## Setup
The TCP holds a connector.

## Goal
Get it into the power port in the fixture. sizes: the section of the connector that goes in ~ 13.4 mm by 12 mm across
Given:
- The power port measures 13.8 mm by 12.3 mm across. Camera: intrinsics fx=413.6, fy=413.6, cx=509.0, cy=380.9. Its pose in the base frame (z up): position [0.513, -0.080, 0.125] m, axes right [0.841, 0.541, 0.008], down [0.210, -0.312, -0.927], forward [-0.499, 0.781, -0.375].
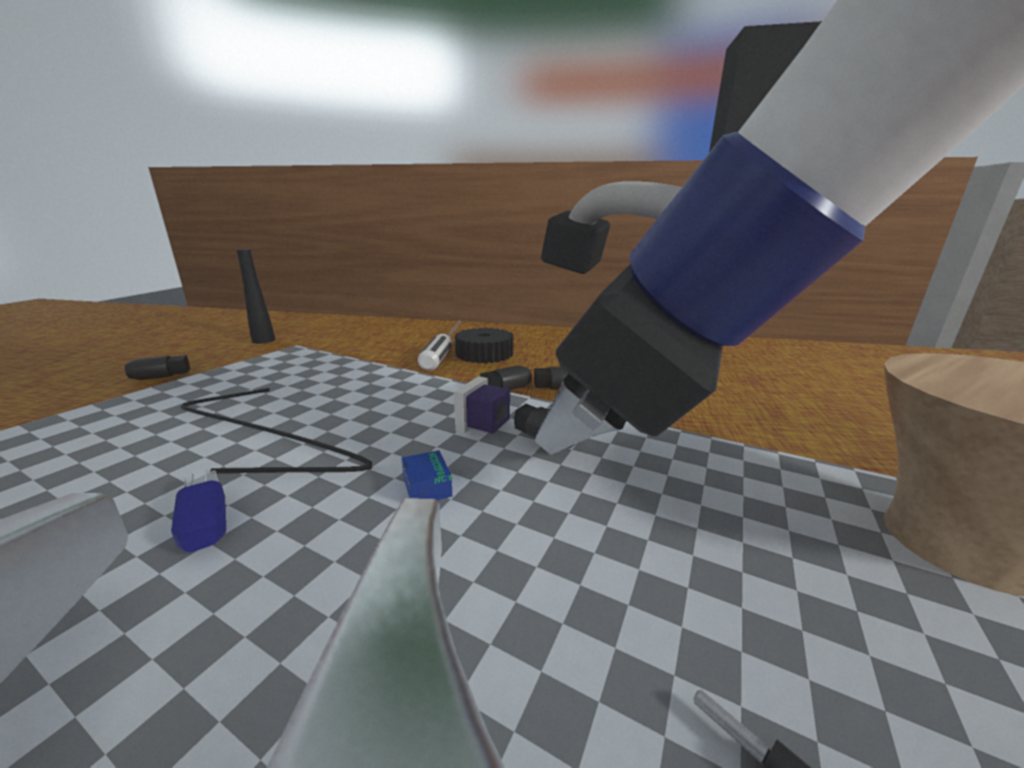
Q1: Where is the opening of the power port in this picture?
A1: (501, 411)

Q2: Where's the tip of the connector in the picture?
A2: (521, 414)

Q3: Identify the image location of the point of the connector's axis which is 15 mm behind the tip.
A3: (540, 423)

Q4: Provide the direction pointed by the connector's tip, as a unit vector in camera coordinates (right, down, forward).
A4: [-0.74, -0.26, 0.62]

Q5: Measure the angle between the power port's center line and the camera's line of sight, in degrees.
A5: 65 deg

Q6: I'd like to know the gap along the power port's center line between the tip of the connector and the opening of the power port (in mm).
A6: 12 mm

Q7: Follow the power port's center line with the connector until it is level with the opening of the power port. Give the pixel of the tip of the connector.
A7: (503, 410)

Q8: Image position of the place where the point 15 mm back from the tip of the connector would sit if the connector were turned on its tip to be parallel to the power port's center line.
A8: (544, 420)

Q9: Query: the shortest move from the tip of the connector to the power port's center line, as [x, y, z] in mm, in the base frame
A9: [0.1, -1.4, 0.1]

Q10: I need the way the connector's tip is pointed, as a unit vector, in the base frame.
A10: [-0.99, 0.17, 0.00]

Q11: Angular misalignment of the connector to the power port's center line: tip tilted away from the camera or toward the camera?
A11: away

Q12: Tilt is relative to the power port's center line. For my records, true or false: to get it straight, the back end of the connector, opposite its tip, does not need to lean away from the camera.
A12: False

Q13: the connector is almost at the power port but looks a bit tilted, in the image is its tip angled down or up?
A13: its tip is angled up.

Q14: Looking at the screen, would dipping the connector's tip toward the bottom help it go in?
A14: Yes

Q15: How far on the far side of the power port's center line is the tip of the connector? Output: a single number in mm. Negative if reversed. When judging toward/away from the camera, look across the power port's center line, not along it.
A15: 1

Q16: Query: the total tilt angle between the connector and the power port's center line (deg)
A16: 15 deg
